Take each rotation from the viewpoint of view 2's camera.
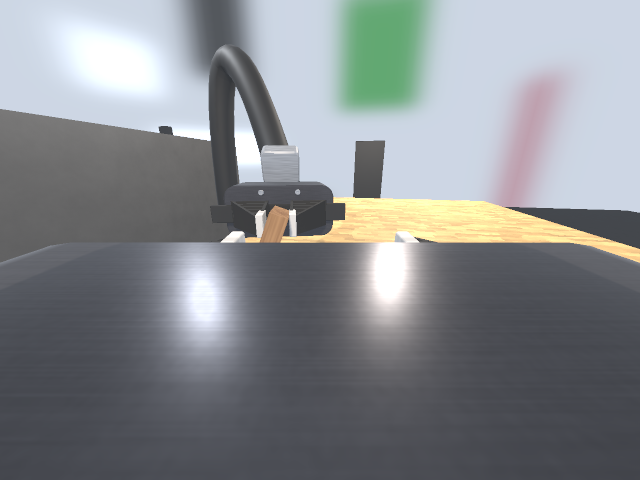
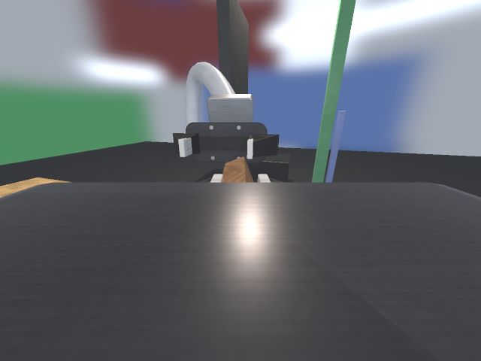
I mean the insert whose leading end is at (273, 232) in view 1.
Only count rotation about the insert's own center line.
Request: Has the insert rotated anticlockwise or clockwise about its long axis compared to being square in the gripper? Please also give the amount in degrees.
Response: 21 degrees anticlockwise
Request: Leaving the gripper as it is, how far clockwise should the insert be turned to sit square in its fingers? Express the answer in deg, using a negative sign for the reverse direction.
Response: 21
